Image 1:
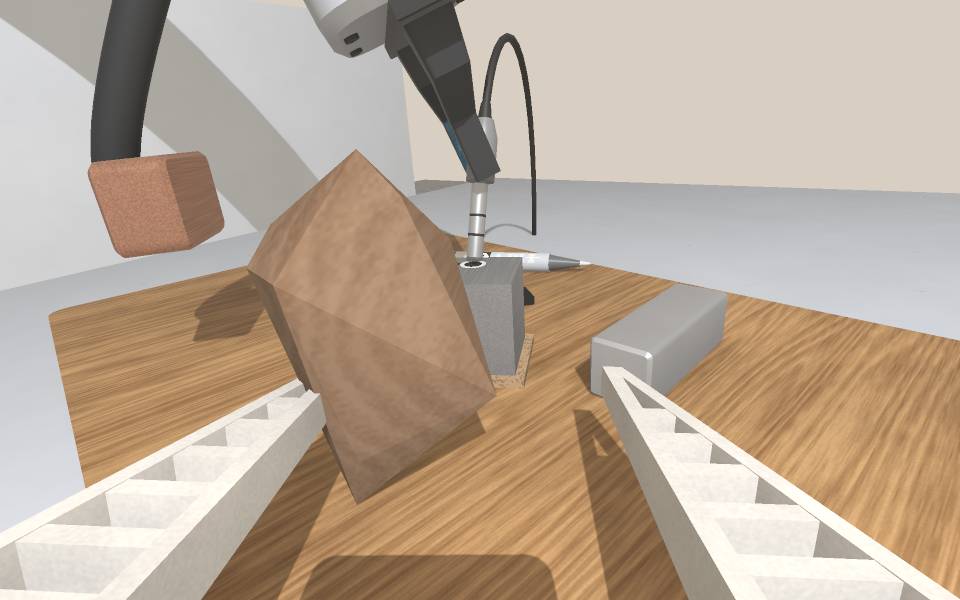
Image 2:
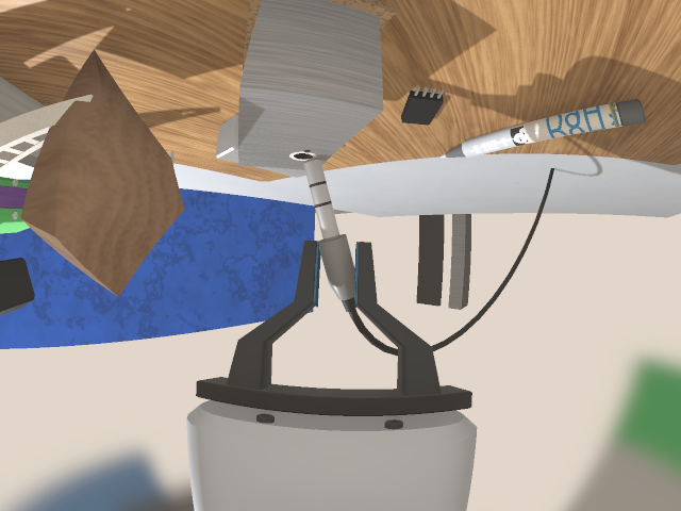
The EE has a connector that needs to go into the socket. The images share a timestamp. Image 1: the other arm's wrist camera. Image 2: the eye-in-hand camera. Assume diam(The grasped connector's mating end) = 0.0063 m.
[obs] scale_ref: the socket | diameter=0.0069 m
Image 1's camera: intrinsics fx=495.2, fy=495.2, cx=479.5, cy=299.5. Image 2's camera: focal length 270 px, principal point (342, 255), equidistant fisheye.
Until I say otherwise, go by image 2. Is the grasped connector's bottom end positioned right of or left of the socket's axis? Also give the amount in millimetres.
Right, 3.0 mm
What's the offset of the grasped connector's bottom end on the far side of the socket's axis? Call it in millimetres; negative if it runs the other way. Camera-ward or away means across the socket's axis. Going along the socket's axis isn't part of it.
0.7
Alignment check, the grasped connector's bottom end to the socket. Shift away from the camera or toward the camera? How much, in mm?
Toward, 0.7 mm
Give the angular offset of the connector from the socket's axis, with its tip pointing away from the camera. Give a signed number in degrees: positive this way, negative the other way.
-9
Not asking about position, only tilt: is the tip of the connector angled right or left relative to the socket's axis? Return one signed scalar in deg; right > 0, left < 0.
-17
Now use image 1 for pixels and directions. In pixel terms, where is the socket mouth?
(473, 264)
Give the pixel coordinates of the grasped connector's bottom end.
(474, 259)
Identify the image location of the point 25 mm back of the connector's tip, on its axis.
(479, 194)
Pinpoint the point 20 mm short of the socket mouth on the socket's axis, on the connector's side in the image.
(469, 212)
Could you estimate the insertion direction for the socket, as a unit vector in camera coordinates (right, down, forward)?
[0.06, 0.93, 0.36]
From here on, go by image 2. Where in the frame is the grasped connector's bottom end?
(311, 159)
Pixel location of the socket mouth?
(303, 156)
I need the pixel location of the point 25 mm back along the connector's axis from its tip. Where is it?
(328, 225)
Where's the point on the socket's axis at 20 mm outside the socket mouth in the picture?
(300, 210)
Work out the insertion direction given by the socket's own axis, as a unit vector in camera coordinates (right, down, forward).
[0.03, -1.00, -0.03]
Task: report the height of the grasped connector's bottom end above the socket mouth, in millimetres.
0.9 mm
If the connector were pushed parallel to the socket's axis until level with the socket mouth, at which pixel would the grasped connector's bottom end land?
(311, 157)
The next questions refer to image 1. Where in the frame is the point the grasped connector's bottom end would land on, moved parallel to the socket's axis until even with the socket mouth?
(474, 261)
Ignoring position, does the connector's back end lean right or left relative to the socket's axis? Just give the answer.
Right
